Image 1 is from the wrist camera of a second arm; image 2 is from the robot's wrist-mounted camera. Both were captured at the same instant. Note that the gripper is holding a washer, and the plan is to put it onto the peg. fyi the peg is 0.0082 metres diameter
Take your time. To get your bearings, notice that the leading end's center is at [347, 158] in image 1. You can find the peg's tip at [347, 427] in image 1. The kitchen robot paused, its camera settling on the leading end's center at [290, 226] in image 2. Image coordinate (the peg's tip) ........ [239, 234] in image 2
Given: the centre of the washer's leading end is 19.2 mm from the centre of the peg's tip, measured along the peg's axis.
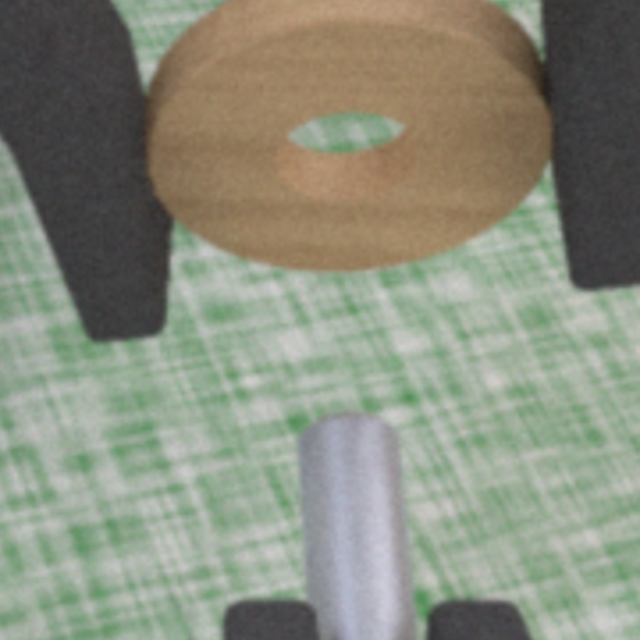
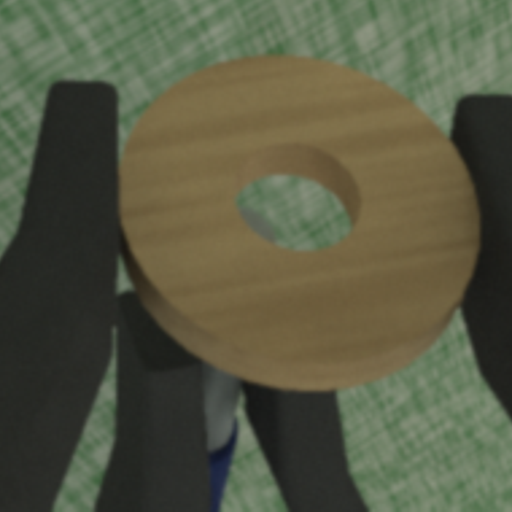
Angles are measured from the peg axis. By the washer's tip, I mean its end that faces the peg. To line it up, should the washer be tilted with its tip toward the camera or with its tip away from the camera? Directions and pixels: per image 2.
Tilt it 4° with its tip away from the camera.

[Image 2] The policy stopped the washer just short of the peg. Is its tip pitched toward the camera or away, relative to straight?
Its tip is pitched toward the camera.

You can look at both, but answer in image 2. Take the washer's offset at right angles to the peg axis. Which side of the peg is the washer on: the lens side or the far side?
the lens side

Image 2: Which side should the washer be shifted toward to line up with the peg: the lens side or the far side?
the far side
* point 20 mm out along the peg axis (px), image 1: [331, 217]
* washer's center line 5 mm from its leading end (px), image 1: [344, 110]
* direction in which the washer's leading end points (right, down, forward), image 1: [-0.02, 0.83, -0.55]
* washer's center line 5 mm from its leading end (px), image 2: [297, 195]
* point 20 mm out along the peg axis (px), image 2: [259, 132]
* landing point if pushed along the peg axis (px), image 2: [266, 319]
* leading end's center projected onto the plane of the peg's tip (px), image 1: [364, 369]
